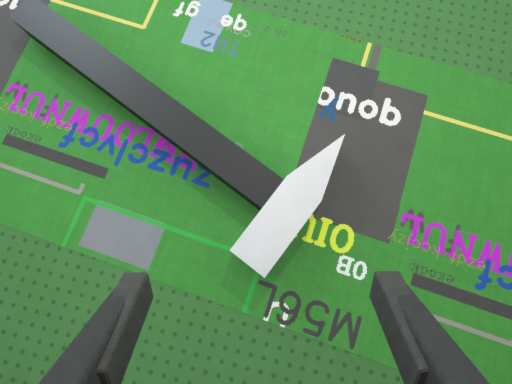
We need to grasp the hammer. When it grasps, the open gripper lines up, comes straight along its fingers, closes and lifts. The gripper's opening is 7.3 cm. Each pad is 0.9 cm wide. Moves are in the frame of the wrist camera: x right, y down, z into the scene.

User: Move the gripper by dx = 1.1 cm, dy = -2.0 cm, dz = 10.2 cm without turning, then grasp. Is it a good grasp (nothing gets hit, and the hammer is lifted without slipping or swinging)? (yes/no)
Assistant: no
